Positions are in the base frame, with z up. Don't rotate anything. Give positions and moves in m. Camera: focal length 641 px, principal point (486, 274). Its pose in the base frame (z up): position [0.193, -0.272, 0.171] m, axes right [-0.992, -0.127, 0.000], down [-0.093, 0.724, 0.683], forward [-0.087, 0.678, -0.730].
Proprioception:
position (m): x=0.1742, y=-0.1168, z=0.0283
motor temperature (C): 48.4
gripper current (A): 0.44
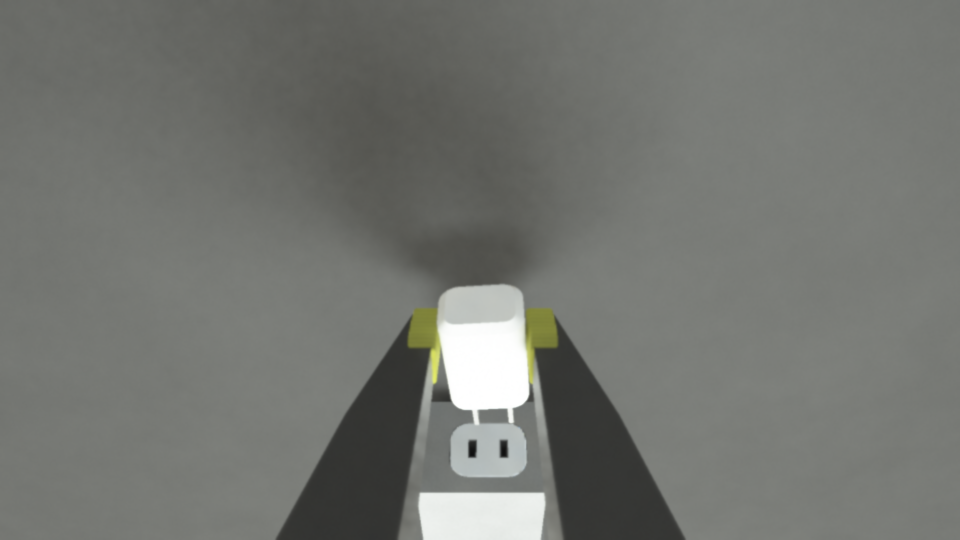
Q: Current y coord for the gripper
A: -0.1168 m
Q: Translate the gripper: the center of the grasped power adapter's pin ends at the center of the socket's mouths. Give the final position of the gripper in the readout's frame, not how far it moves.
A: x=0.1730, y=-0.0904, z=0.0254
